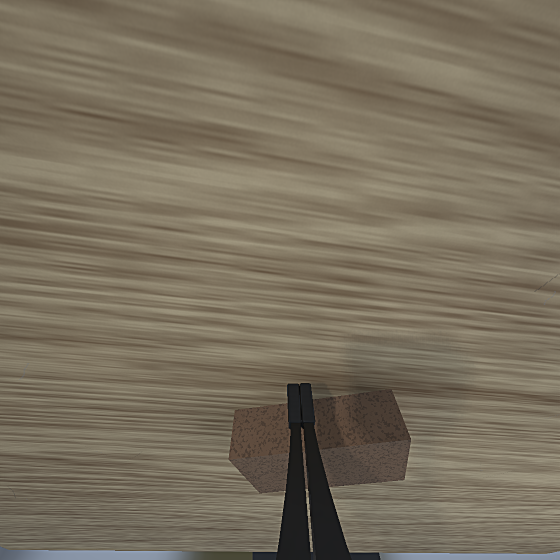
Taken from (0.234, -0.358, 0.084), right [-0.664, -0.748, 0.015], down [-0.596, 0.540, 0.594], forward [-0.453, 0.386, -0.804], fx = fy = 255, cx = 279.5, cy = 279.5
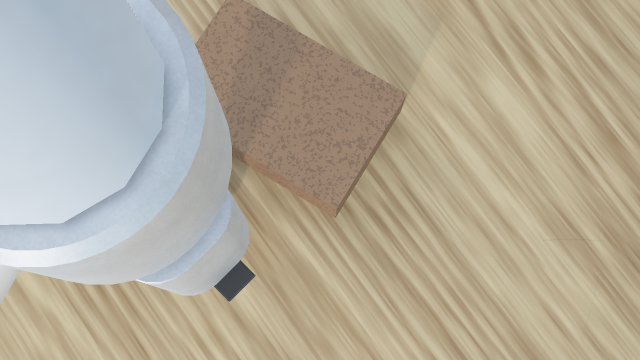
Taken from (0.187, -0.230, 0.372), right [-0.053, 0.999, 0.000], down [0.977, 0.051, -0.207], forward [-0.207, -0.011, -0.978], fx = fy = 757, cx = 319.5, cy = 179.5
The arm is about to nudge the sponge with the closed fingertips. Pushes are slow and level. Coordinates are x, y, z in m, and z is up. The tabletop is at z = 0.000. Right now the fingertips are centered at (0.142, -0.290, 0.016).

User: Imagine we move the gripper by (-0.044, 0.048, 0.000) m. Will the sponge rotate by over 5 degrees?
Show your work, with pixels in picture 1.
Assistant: The push goes from (298, 387) to (283, 444).
In picture 1, it goes mostly down.
The center of mass is at (320, 445).
The push's line passes left of the center of mass.
Pushing down, left of the center of mass, turns it counterclockwise.
Answer: Yes.
